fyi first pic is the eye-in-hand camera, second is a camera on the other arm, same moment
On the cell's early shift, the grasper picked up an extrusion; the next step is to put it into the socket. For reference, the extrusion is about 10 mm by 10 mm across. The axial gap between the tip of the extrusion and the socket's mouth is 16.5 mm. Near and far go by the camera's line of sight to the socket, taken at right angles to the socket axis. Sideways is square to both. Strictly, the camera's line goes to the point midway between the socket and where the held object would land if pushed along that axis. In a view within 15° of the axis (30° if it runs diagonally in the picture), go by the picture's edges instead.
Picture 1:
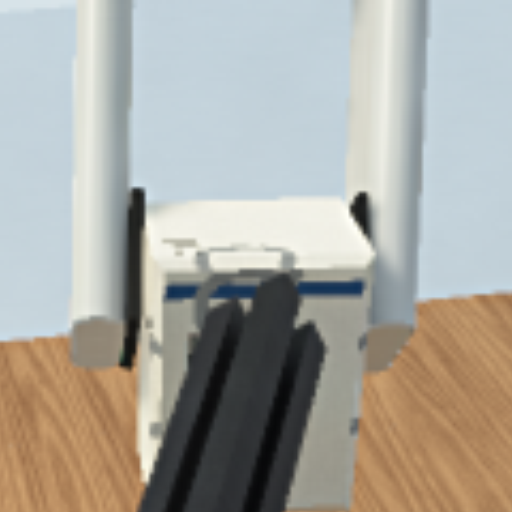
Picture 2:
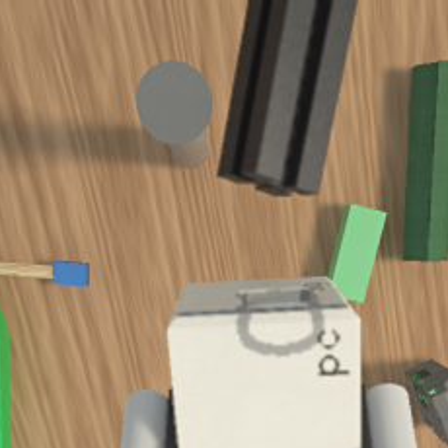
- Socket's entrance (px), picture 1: (234, 383)
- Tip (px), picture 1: (267, 328)
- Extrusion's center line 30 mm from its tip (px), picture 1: (222, 476)
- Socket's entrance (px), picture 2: (279, 295)
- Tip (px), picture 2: (267, 185)
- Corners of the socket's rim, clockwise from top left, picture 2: (241, 290), (312, 287), (320, 300), (242, 304)
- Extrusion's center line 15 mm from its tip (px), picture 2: (289, 66)
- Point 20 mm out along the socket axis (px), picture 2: (273, 156)
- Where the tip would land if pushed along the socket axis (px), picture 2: (272, 309)
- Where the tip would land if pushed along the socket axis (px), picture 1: (252, 288)
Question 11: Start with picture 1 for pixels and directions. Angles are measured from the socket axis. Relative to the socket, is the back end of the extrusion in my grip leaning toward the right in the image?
No
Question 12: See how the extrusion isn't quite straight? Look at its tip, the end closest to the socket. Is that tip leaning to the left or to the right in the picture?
Right
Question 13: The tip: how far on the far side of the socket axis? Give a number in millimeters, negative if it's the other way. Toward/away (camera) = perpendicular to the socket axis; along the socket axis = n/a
-9.8
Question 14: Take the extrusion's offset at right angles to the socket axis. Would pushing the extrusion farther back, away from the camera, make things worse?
No
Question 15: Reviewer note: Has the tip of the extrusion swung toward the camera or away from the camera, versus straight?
The tip has swung 6° toward the camera.
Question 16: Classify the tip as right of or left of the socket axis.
Right
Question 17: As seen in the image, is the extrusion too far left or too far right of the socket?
Too far right
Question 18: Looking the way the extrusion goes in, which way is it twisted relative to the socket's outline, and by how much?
Counterclockwise, 31°
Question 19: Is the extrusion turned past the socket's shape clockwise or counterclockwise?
counterclockwise
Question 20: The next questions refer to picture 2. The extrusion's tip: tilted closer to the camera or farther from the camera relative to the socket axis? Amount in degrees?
Closer, 13°
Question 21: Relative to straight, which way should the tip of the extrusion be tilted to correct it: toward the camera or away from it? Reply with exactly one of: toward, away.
away
